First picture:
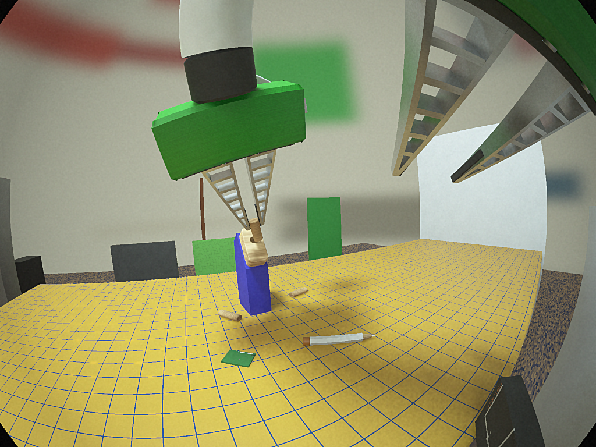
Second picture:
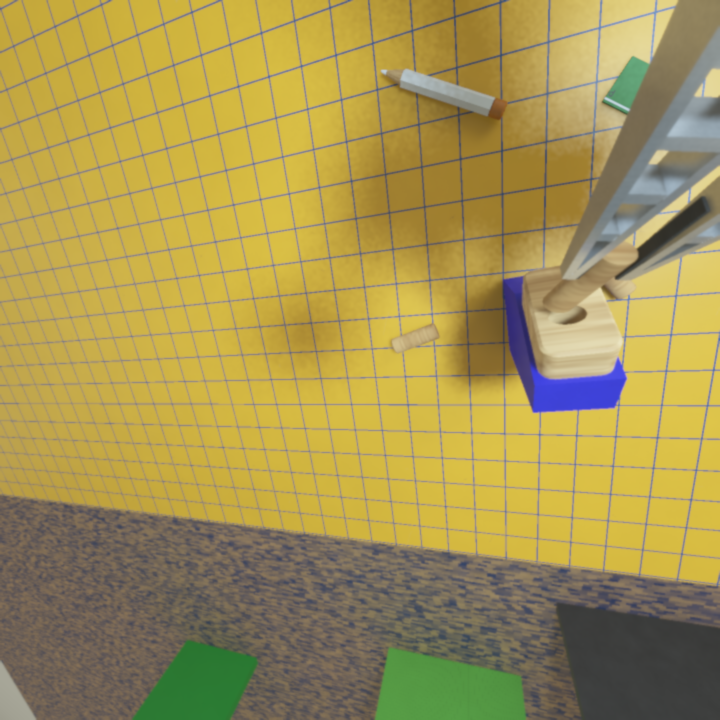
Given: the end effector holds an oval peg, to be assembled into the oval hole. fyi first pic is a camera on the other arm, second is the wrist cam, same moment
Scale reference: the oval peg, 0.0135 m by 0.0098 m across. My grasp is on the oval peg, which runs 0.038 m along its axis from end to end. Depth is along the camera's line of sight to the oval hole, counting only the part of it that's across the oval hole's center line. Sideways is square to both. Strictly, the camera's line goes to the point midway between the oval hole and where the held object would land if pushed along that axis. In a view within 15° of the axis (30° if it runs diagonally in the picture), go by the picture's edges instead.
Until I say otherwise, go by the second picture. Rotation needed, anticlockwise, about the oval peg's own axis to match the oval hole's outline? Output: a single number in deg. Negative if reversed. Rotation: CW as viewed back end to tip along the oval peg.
-3

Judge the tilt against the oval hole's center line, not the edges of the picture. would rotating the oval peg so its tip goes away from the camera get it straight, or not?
no

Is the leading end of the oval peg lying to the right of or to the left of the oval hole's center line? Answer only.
left

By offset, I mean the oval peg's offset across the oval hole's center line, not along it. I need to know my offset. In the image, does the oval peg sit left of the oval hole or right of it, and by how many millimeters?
Left of it, 4 mm

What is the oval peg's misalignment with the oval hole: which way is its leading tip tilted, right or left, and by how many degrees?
Left, 26 degrees

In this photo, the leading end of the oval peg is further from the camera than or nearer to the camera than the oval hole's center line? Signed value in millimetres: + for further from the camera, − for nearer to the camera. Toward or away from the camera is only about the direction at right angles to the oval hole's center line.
1

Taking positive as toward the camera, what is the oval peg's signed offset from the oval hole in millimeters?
-1 mm

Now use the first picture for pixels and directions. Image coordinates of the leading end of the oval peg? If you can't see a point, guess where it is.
(258, 239)

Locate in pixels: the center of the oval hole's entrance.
(254, 239)

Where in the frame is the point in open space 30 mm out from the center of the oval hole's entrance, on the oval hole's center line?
(260, 228)

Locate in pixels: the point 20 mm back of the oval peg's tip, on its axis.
(255, 229)

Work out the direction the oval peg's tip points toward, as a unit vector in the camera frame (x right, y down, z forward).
[0.06, 0.71, 0.70]

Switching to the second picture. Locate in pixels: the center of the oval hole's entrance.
(566, 314)

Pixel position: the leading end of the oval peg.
(556, 303)

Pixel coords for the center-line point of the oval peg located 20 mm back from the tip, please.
(585, 279)

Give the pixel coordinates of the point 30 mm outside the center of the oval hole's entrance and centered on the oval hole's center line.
(575, 259)

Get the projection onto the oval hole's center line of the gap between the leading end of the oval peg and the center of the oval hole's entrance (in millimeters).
5

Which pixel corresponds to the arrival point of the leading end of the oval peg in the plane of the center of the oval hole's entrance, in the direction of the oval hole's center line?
(555, 311)

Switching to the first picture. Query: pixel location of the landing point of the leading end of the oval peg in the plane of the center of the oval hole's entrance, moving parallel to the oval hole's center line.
(257, 240)
